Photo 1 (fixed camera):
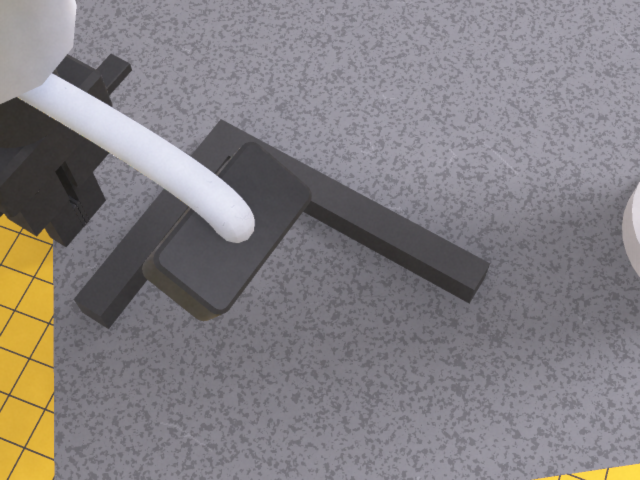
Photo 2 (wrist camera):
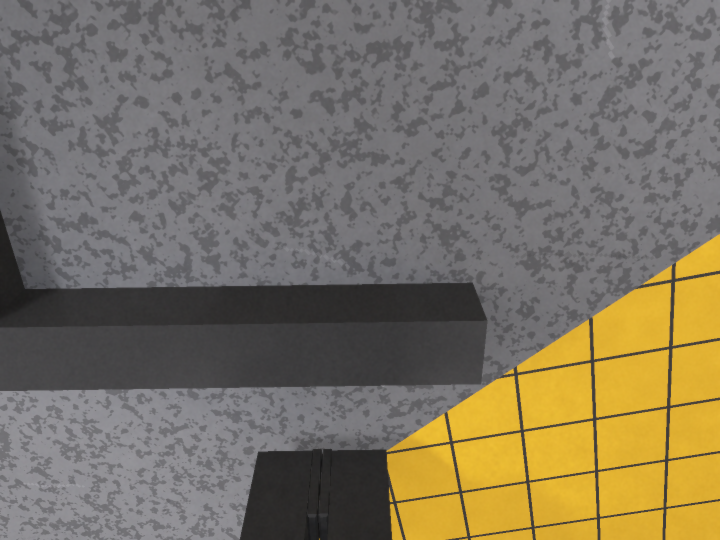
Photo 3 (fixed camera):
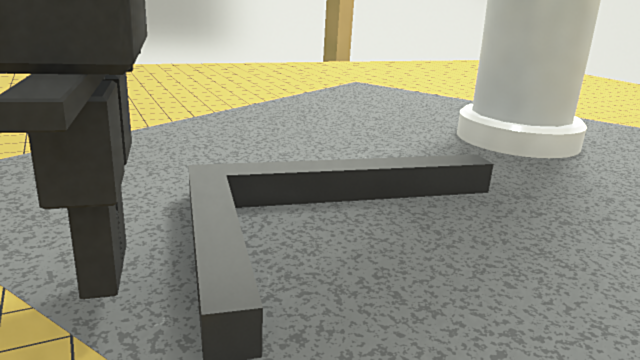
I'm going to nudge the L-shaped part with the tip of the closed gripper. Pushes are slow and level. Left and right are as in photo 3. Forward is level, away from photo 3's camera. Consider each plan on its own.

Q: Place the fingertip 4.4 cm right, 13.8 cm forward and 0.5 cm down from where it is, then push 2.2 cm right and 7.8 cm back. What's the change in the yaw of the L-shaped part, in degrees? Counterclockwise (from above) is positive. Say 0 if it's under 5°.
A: 0

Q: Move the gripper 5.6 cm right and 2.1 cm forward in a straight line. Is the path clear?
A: No.

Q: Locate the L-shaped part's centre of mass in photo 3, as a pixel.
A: [306, 201]

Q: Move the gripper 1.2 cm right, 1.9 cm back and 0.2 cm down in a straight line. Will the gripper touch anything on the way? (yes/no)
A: no

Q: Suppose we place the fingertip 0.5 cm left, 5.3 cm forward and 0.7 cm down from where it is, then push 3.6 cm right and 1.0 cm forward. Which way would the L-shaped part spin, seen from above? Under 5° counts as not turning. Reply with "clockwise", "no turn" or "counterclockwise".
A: no turn

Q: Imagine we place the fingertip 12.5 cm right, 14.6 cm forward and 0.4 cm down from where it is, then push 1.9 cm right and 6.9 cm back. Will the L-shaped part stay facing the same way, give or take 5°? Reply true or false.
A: false

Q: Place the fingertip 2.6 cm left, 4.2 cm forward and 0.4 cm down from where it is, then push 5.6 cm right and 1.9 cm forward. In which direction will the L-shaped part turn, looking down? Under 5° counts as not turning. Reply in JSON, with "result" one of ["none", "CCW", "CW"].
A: {"result": "none"}

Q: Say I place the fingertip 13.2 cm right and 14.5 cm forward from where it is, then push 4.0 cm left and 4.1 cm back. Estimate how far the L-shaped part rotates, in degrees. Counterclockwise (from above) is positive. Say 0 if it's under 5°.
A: -14

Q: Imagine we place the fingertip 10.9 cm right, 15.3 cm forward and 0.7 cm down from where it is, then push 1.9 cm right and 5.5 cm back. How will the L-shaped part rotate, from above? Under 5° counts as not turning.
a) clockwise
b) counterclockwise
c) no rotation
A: a

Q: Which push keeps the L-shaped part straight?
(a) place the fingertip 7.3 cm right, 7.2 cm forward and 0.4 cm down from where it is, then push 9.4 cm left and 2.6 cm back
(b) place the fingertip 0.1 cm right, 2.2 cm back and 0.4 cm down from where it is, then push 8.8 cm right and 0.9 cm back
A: (a)

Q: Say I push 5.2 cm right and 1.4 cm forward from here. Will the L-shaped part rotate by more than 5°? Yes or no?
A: Yes

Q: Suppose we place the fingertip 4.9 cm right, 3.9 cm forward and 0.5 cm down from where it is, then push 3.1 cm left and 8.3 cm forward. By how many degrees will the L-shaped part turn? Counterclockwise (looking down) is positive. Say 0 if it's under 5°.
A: -26

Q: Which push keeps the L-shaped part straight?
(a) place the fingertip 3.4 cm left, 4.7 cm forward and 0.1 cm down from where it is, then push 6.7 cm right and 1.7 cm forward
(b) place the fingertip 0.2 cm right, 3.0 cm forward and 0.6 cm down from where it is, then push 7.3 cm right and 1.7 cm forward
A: (a)

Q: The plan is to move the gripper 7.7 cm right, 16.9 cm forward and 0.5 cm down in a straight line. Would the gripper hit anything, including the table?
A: Yes

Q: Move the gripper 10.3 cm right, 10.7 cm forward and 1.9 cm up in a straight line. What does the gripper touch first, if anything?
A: The L-shaped part
